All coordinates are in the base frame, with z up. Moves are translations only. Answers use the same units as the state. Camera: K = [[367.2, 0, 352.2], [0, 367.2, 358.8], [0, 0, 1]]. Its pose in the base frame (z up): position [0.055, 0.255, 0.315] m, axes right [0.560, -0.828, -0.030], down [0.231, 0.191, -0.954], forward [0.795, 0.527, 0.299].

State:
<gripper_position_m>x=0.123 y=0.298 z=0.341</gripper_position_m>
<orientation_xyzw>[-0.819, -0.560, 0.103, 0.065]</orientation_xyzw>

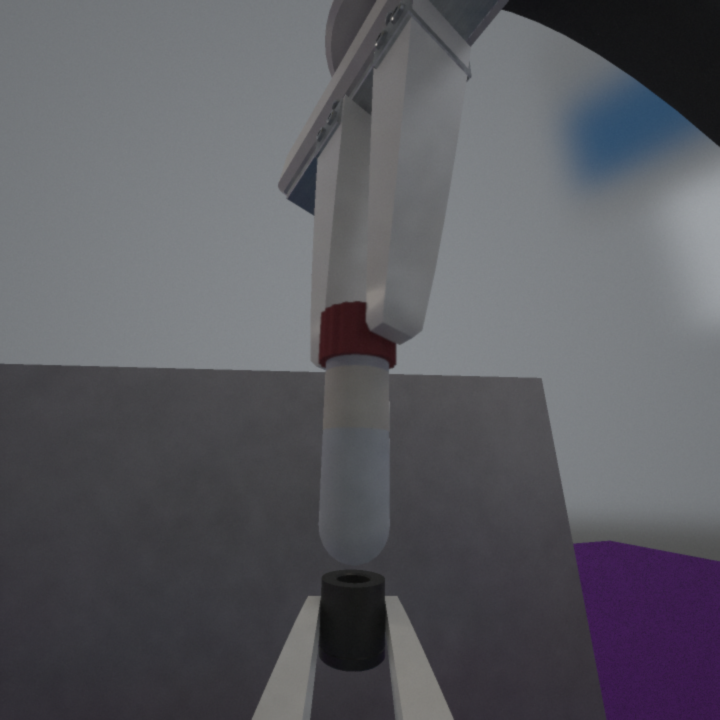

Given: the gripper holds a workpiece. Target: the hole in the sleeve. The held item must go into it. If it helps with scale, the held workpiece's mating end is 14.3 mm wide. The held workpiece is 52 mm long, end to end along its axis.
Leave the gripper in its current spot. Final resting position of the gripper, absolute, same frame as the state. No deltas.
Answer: x=0.123 y=0.298 z=0.341
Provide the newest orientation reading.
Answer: [-0.819, -0.560, 0.103, 0.065]
